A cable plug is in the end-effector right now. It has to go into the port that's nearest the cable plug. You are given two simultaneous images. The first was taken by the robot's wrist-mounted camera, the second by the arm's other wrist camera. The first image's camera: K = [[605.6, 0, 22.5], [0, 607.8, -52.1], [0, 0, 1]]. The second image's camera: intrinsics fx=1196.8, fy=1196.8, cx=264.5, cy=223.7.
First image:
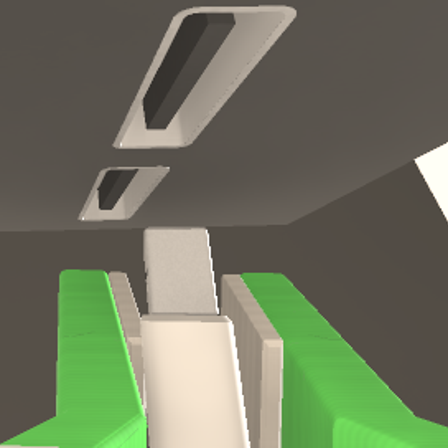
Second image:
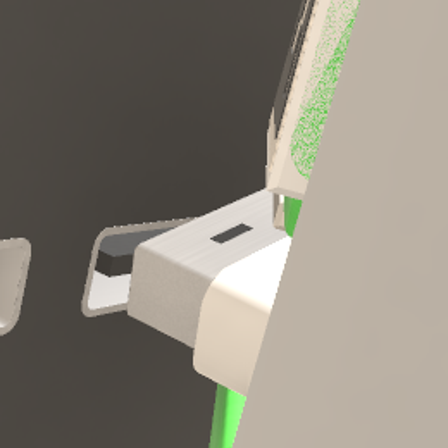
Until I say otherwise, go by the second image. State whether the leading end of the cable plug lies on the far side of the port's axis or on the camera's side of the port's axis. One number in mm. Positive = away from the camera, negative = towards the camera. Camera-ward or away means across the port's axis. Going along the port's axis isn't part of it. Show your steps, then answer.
The second image: leading end at (233, 231), port at (197, 256)
The first image: leading end at (170, 242), port at (117, 197)
Let g be the gap along the axis, d the offset away from the second image's camera, and s the offset downward in the second image
s ≈ -4.0 mm
In the second image it looks 2.3 mm out along the axis: 0.84 g + 0.55 d + 0.01 s = 2.3
In the first image it looks 6.8 mm across the axis (right is positive): -0.48 d - 0.88 s = 6.8
Solving: g = 7.3 mm, d = -6.8 mm
So: -6.8
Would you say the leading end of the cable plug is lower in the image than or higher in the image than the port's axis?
higher
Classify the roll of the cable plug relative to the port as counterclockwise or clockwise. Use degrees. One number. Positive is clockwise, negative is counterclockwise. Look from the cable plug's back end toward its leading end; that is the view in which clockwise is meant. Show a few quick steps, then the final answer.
Across its leading end, its midline runs from (228, 263) to (239, 198)
Matched to the port, that would run from (224, 265) to (243, 196)
So it's rolled about 11° counterclockwise
So: -11
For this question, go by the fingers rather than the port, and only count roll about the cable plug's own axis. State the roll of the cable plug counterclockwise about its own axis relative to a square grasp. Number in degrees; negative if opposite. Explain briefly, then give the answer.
Across its leading end, its midline runs from (228, 263) to (239, 198)
Square in the fingers, that would run from (224, 265) to (243, 196)
So it's rolled about 11° counterclockwise
So: 11
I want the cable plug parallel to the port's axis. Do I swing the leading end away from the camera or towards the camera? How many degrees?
away, 4°
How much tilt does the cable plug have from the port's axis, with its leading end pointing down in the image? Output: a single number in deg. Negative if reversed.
-1
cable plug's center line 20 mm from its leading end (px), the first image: (188, 419)
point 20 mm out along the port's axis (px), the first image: (134, 351)
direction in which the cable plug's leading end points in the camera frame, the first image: [0.01, -0.85, 0.52]
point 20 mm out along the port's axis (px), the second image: (349, 324)
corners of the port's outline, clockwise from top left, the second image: (101, 236), (288, 212), (273, 273), (85, 310)
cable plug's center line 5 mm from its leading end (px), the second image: (274, 249)
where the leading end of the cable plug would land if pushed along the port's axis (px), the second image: (179, 208)
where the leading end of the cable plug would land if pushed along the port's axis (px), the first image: (162, 188)
